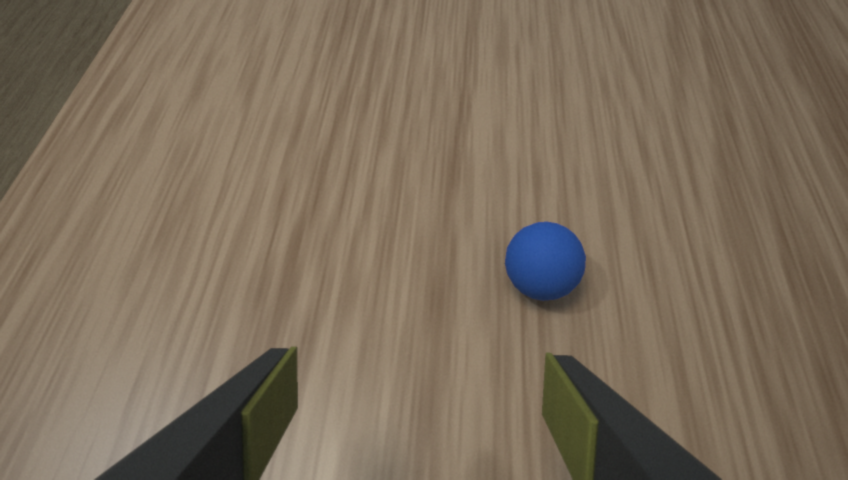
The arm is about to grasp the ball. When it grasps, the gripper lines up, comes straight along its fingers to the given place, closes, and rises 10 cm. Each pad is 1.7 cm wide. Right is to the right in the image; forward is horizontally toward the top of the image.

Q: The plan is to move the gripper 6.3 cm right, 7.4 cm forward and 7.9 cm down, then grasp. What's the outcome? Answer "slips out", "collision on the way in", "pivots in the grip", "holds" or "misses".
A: holds

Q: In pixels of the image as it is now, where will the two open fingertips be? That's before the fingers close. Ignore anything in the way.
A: (487, 271) and (621, 274)
